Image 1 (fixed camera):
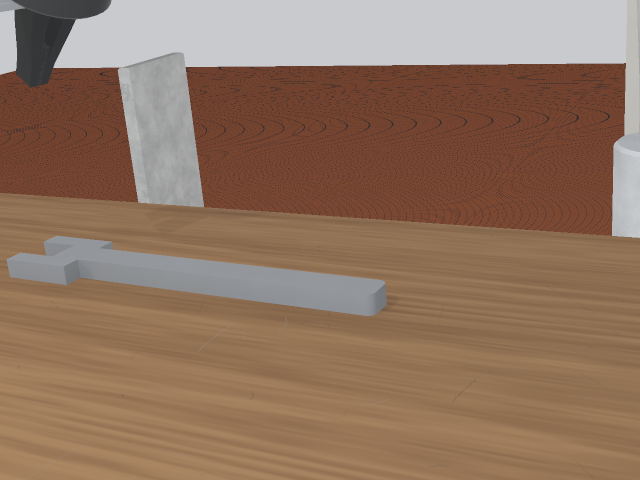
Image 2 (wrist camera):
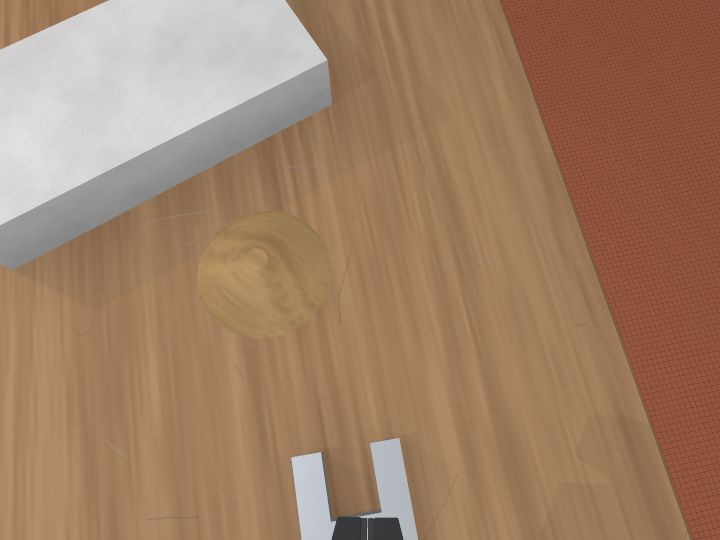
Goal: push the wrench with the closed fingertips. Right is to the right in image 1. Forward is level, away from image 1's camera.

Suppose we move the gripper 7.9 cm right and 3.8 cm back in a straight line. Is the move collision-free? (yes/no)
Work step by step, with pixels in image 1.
Path of the gripper's tip: [31, 78] to [140, 77]
Height above the table: 13.3 cm to 13.3 cm
Nothing is in the way.
Answer: yes
